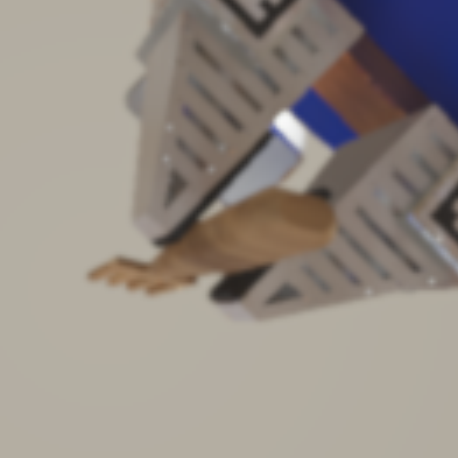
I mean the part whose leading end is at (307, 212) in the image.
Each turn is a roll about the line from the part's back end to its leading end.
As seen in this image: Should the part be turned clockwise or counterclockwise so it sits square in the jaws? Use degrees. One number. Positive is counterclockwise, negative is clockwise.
-29
